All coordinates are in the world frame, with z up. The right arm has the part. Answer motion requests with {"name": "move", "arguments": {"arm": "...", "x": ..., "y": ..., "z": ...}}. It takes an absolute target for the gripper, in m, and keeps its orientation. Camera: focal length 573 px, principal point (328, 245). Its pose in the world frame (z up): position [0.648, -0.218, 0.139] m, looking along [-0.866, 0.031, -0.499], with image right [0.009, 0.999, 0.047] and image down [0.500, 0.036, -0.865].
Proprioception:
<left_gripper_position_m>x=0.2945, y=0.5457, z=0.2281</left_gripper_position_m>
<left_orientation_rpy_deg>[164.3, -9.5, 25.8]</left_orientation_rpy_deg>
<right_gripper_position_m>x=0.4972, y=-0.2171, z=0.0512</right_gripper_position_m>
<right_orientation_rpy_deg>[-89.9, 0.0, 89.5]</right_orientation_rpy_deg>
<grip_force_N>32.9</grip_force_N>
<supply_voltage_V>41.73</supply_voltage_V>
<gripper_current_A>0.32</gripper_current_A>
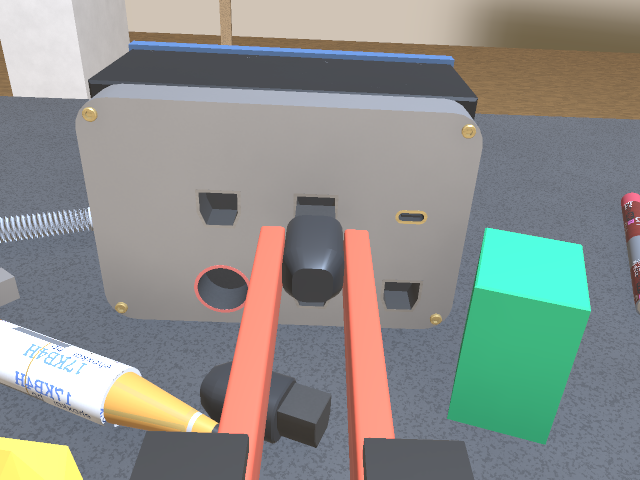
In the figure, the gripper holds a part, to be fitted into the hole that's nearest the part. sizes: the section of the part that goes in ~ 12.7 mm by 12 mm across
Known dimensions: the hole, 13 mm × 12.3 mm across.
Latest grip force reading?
32.9 N
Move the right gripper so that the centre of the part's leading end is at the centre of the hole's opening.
{"name": "move", "arguments": {"arm": "right", "x": 0.4915, "y": -0.2171, "z": 0.0513}}
